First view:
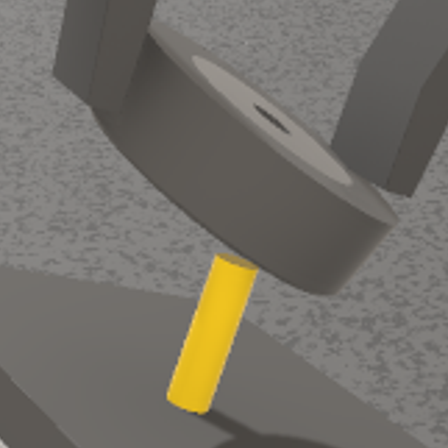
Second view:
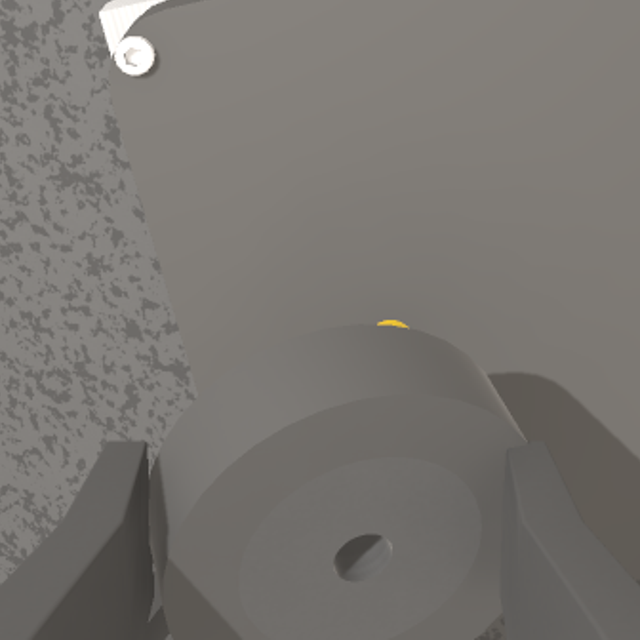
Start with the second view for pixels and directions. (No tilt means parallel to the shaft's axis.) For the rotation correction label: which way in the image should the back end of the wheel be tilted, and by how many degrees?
Left, 17°

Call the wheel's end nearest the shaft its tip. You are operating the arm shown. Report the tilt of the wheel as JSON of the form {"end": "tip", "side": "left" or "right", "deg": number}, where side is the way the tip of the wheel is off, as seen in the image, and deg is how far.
{"end": "tip", "side": "left", "deg": 17}

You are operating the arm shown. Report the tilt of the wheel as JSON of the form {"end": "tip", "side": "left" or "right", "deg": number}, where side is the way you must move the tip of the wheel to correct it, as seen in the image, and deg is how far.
{"end": "tip", "side": "right", "deg": 17}

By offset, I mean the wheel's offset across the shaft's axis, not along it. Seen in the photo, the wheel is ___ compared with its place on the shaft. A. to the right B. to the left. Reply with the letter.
B

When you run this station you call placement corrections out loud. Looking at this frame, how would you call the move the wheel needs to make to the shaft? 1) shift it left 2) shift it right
2

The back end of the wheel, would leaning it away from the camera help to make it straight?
No

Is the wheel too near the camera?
No

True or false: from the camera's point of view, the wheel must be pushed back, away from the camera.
False
